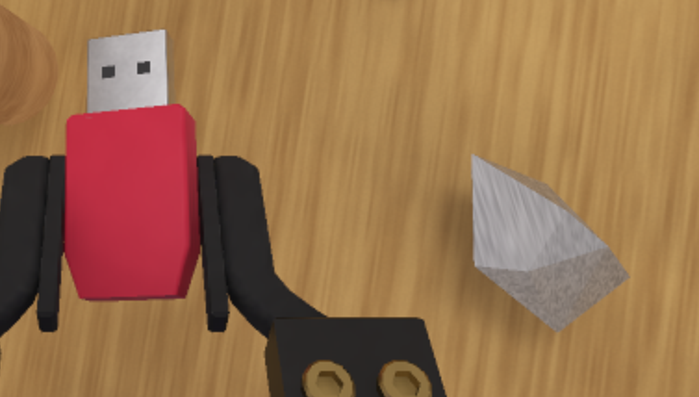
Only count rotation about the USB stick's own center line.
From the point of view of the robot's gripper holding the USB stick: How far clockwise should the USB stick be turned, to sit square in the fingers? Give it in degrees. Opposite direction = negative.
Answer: 18
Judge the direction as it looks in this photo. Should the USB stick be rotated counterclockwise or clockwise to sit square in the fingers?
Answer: clockwise
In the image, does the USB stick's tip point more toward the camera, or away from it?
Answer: away
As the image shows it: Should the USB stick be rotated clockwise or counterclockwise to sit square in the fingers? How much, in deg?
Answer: 18 degrees clockwise
